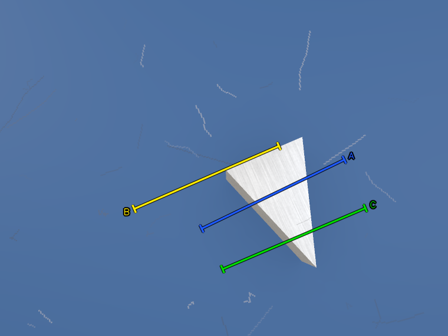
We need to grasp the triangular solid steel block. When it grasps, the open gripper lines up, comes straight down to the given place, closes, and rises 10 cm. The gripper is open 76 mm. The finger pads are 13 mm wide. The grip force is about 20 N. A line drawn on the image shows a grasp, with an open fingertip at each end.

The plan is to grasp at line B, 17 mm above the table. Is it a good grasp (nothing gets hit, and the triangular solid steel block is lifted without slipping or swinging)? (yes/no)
no
